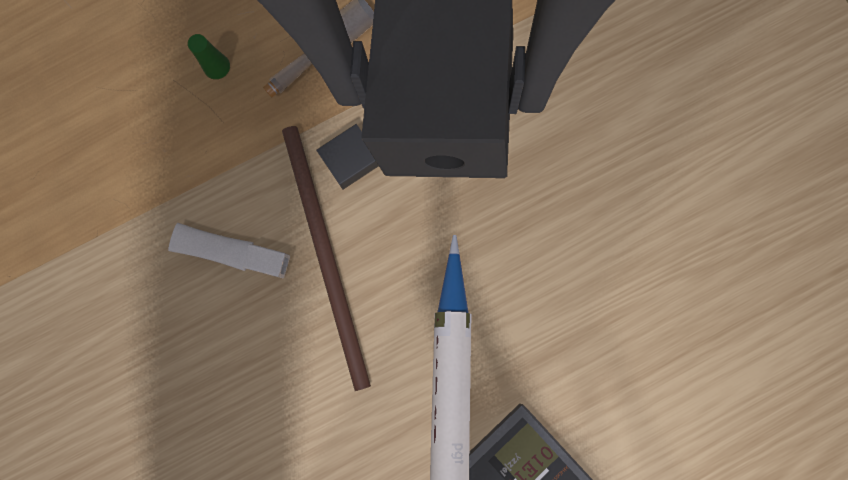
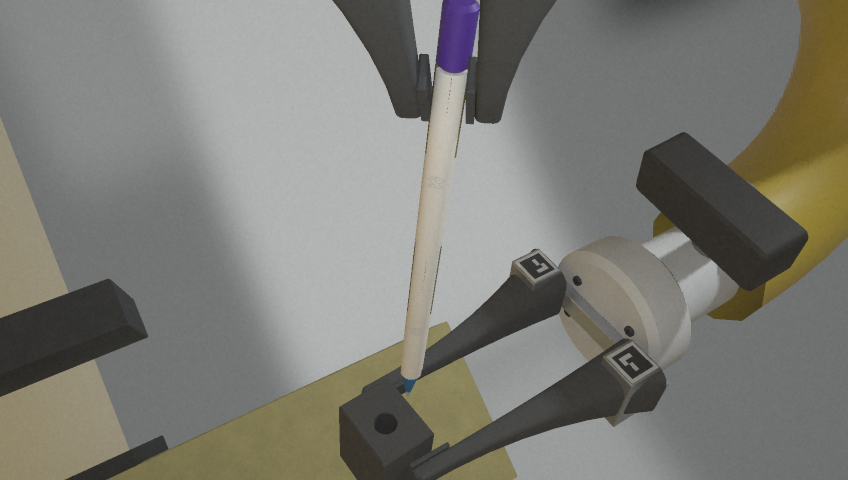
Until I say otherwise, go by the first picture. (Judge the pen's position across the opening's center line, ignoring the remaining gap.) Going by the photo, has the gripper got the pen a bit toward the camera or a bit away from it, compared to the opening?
A bit toward the camera, 7 mm.

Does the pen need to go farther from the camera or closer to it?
Farther from the camera, by 7 mm.

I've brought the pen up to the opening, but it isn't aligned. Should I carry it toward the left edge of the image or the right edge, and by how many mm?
The left edge, 3 mm

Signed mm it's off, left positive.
-3 mm

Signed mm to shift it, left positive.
3 mm

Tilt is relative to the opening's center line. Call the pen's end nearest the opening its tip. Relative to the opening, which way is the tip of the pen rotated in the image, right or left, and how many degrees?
Left, 2 degrees

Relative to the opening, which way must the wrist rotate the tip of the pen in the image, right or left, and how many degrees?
Right, 2 degrees
